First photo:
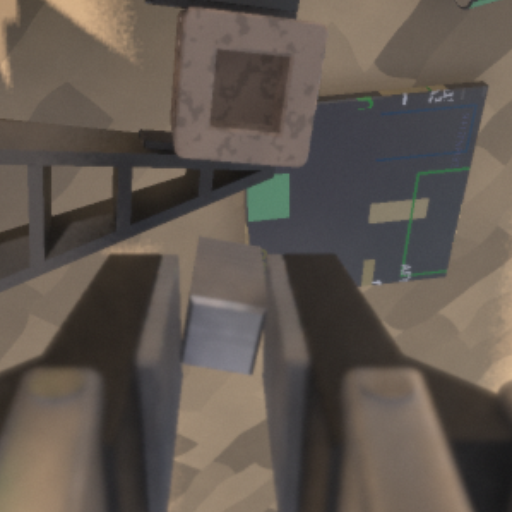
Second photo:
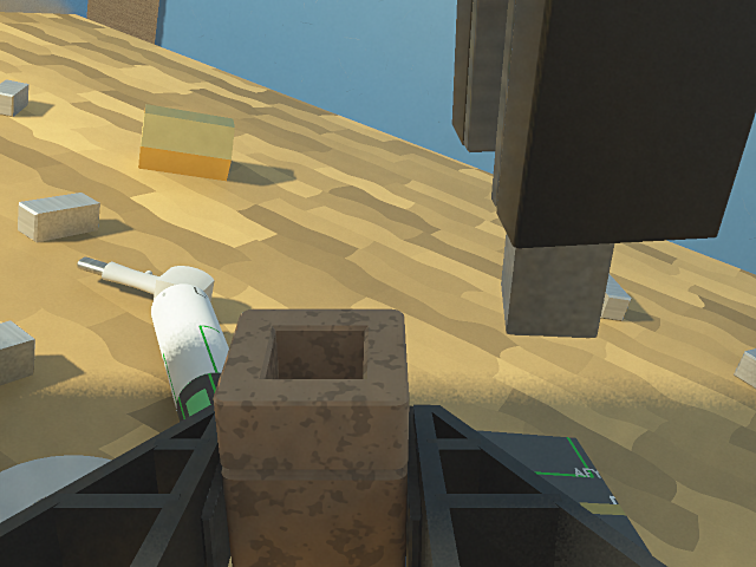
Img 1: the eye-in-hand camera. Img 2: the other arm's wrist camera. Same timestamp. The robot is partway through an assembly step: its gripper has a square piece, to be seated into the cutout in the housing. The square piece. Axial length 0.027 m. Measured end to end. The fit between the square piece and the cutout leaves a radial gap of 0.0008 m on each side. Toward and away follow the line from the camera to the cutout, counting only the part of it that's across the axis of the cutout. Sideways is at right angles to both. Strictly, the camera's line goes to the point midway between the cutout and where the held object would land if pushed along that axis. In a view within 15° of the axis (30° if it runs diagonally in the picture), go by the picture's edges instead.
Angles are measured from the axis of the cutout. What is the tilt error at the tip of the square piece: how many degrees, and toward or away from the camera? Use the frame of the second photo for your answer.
7° away from the camera
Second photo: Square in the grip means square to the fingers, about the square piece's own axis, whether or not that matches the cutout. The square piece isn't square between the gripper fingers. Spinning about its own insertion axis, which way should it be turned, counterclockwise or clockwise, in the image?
counterclockwise
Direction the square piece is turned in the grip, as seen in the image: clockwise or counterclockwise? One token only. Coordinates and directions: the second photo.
clockwise
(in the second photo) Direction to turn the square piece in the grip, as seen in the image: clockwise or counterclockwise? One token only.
counterclockwise
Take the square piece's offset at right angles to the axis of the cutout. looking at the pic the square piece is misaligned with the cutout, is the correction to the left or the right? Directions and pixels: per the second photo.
to the left
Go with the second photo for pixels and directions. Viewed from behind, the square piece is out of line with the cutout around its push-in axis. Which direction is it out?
Clockwise
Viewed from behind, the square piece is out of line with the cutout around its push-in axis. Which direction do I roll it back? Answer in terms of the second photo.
Counterclockwise
